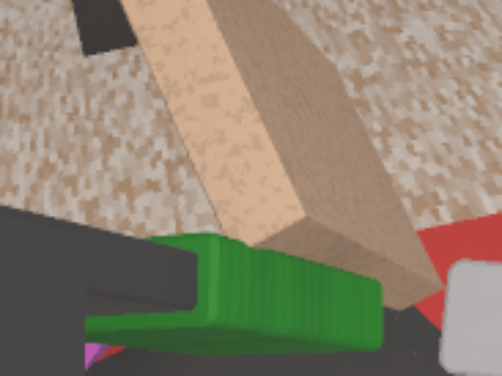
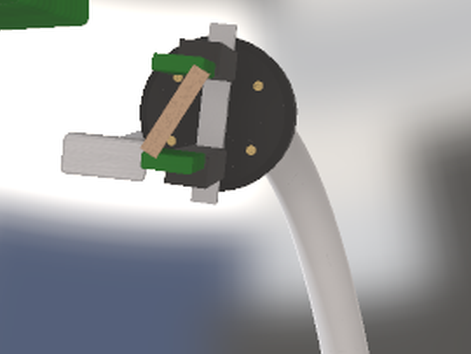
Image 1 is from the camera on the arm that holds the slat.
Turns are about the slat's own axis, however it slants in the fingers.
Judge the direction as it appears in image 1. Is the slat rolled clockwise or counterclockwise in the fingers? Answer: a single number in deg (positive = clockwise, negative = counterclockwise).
-26.5
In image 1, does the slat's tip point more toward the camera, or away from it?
Away
